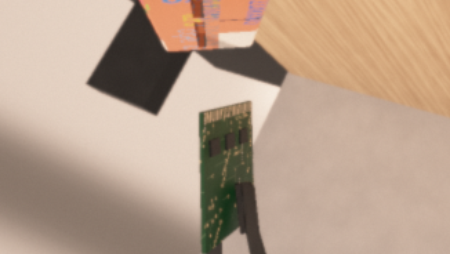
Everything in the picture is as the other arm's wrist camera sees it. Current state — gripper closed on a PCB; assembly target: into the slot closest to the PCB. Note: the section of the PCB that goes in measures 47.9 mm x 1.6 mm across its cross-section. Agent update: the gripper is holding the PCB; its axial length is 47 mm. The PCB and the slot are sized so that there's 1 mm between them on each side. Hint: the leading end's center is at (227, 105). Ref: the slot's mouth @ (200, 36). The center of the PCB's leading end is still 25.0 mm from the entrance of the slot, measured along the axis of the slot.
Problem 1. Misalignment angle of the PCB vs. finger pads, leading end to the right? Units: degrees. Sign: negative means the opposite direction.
4
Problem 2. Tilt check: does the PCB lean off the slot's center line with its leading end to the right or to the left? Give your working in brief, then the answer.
Leading end at (227, 105)
30 mm back along its center line: (229, 187)
If it were straight, that would be at (232, 188)
The difference has a component of 2.8 px to the left
At about 2.72 px/mm, that's 2.8 / 2.72 = 1.0 mm
Its tail end leans asin(1.0 / 30) = 2° that way, so its leading end points to the right
Answer: Right
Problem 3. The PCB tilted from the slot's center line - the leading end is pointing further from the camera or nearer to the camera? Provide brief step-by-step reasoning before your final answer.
If it were straight, the PCB would be seen about 87° from end-on
It's seen about 95° from end-on
Its tail end leans 95 - 87 = 8° further from the camera, so its leading end points nearer to the camera
Answer: Nearer
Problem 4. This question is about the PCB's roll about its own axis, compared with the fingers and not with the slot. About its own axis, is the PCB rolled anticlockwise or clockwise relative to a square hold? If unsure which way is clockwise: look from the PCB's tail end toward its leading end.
Anticlockwise
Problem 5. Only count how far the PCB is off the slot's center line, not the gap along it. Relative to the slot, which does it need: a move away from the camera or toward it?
toward
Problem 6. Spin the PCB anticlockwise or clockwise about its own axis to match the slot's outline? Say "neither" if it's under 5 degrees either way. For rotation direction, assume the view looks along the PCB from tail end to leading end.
Clockwise
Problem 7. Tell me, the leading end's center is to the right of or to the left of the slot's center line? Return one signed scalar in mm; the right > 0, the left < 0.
8.5
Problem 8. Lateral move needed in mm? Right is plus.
-8.5 mm
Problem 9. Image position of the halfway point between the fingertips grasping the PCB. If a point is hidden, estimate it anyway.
(228, 184)
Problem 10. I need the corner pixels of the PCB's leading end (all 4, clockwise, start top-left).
(199, 111), (247, 100), (251, 100), (203, 111)
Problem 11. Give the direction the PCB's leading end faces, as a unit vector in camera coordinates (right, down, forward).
[-0.03, -1.00, 0.09]
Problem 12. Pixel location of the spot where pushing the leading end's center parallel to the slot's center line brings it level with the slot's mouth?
(223, 40)
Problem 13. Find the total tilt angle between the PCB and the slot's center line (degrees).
8 degrees
